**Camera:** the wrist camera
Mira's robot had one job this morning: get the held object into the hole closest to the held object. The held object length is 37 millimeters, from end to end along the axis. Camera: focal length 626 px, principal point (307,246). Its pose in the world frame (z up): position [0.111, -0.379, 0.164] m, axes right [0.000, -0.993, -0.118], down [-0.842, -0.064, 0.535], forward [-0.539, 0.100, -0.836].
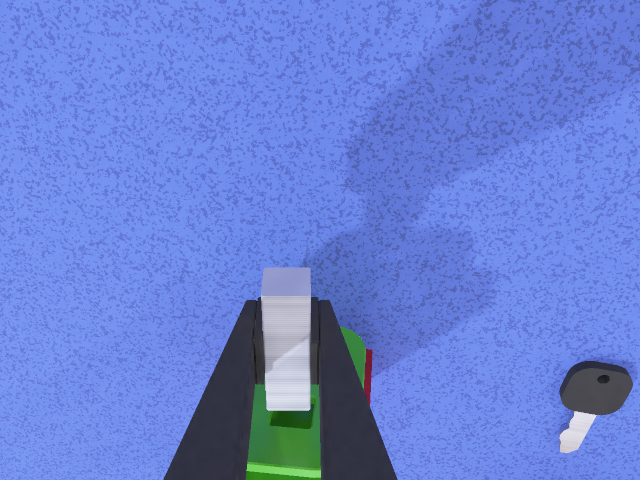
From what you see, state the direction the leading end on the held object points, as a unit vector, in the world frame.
[-1.00, 0.00, 0.00]
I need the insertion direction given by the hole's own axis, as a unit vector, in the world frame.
[-1.00, 0.00, 0.00]
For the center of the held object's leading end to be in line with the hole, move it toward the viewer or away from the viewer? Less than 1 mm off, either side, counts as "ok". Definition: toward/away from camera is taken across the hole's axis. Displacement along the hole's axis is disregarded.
Away
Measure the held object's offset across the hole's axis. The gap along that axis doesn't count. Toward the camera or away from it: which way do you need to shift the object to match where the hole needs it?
Away
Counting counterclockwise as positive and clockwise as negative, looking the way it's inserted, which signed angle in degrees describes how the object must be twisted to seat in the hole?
-7°
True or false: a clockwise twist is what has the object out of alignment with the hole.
False
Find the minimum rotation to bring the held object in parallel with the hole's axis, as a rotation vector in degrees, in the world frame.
[0, 0, 0]
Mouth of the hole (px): (292,409)
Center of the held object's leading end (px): (288,394)
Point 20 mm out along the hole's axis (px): (291,356)
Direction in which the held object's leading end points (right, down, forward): [0.00, 0.84, 0.54]
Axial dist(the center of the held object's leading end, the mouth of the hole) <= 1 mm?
No
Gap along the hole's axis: 9.7 mm
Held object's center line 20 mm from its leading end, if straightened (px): (287,336)
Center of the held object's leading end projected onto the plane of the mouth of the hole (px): (289,419)
